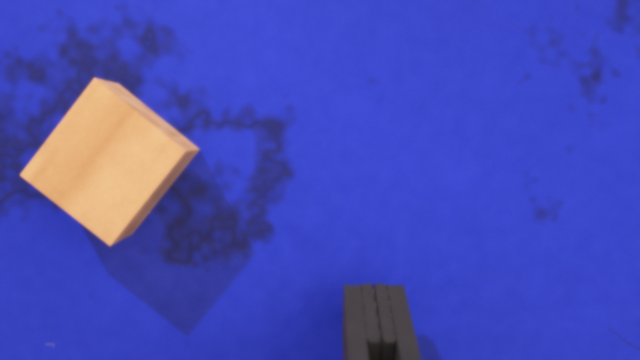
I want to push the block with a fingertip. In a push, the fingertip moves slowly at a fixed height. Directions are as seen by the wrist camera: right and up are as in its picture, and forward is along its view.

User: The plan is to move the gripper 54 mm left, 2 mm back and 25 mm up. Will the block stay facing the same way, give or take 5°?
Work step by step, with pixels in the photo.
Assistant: The push goes from [371, 310] to [88, 184].
In the photo, it goes mostly left.
The center of mass is at [114, 161].
The push's line passes below the center of mass.
Pushing left, below the center of mass, turns it clockwise.
Answer: No.

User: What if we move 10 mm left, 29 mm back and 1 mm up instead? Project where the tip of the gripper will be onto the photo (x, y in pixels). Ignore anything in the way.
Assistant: [324, 358]

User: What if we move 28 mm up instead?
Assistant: [371, 166]
